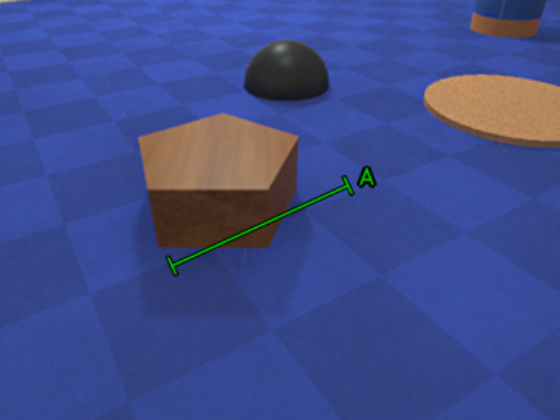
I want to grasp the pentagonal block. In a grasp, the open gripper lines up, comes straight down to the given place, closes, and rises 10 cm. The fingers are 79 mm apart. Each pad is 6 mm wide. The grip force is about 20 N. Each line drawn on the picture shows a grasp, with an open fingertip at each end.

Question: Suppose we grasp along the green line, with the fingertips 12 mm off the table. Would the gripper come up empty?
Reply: Yes.
